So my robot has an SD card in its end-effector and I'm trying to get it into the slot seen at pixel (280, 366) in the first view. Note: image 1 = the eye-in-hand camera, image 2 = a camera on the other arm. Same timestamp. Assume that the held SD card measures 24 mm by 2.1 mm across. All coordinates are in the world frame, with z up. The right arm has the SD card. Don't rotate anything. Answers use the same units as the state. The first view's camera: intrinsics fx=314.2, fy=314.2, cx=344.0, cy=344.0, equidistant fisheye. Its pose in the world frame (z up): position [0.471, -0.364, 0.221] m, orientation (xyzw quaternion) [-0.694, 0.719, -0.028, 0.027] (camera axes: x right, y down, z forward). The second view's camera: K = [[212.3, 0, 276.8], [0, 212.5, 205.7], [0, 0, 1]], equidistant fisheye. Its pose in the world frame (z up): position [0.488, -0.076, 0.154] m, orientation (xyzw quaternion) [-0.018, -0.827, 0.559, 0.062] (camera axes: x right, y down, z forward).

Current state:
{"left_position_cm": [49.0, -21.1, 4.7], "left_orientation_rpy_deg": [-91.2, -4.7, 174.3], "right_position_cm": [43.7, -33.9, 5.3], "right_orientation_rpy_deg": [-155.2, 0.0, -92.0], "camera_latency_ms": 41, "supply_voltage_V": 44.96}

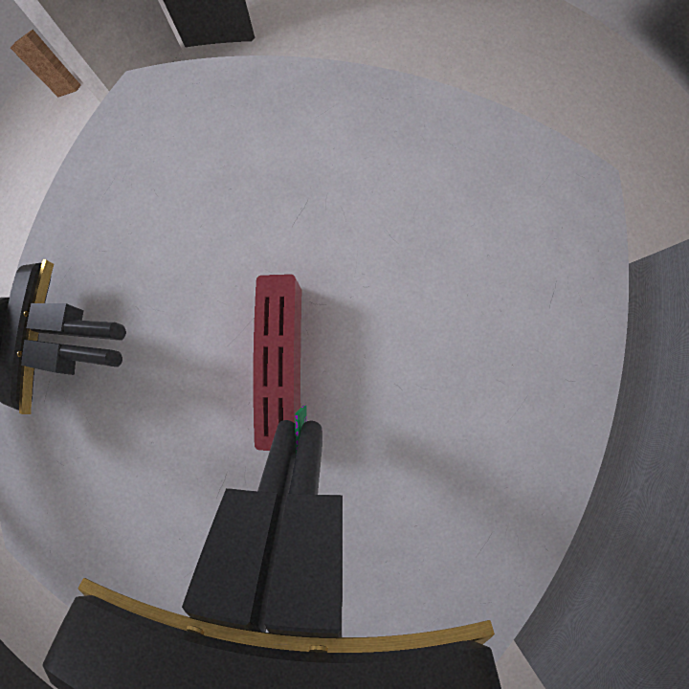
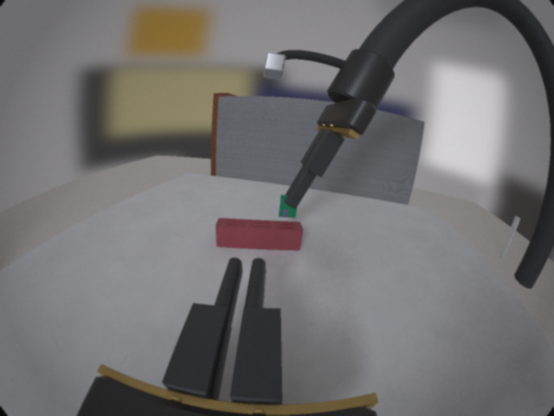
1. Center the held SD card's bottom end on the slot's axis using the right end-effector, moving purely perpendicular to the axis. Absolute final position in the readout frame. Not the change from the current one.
[47.3, -32.5, 5.3]
